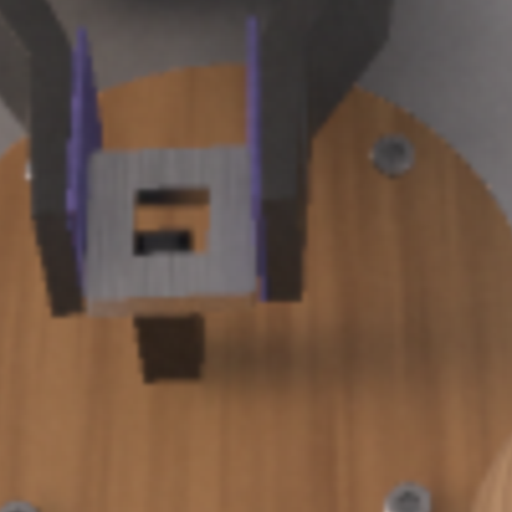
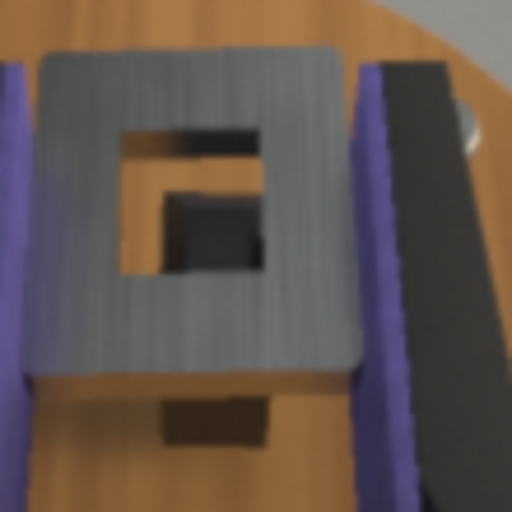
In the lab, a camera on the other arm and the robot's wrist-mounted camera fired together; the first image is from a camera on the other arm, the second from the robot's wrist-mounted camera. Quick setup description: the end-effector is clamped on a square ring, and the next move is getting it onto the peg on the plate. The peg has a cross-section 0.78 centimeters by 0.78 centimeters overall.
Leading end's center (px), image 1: (172, 239)
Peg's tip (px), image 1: (159, 248)
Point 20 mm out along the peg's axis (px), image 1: (146, 158)
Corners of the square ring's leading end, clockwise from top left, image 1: (92, 171), (253, 165), (256, 312), (85, 319)
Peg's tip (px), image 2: (218, 237)
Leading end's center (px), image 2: (193, 228)
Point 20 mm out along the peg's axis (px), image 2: (222, 82)
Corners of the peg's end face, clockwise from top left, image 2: (188, 206), (249, 207), (249, 269), (187, 268)
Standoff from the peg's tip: 0.0016 m
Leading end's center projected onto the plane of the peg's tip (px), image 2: (193, 239)
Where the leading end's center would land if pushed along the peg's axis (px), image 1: (173, 246)
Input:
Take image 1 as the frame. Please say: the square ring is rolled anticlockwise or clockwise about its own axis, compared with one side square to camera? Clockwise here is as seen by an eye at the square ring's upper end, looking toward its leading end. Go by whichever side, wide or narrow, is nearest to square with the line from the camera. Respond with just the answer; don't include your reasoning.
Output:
Clockwise
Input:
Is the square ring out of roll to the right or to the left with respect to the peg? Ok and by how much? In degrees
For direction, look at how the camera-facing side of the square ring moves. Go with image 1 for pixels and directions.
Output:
Right, 1 deg
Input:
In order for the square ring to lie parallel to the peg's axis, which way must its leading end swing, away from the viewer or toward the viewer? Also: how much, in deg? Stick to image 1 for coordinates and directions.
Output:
0 deg
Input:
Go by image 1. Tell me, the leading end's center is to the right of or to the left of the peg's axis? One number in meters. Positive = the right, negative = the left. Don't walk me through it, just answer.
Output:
0.0017
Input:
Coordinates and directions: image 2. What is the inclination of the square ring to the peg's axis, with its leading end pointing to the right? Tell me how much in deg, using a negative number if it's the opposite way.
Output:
3
